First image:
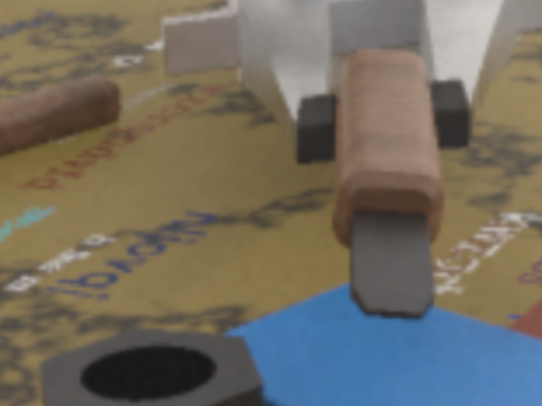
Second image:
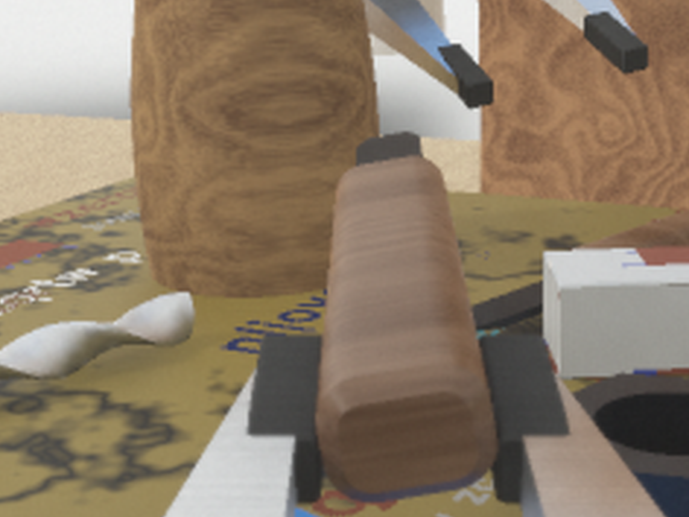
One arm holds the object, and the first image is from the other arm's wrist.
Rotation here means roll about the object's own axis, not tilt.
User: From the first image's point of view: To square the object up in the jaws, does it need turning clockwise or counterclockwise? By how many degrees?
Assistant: Counterclockwise, 10°
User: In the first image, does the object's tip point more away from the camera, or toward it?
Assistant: Toward
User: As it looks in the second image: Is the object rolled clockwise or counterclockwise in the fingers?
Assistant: Counterclockwise
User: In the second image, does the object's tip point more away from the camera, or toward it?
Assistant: Away
